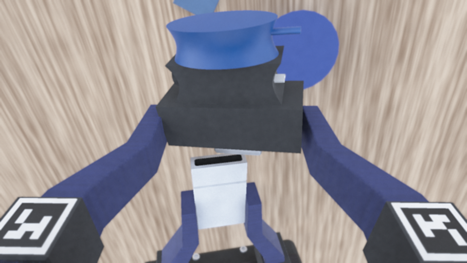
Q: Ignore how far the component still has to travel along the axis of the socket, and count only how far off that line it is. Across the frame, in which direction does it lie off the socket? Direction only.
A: right
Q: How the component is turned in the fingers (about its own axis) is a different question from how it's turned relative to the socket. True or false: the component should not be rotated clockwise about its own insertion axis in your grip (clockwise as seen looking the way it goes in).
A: True
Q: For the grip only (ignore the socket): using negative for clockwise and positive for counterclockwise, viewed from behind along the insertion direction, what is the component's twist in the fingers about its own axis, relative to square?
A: -12°
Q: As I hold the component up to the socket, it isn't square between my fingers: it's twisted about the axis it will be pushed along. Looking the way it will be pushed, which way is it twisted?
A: Clockwise
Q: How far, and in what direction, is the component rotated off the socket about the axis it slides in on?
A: 23 degrees clockwise
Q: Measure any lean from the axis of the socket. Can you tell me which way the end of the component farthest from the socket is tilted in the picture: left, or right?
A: Left
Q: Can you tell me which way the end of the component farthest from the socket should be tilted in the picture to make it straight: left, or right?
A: Right
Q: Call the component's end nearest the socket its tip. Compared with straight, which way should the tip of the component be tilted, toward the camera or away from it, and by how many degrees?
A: Toward the camera, 3°
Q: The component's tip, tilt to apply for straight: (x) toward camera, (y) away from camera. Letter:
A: x
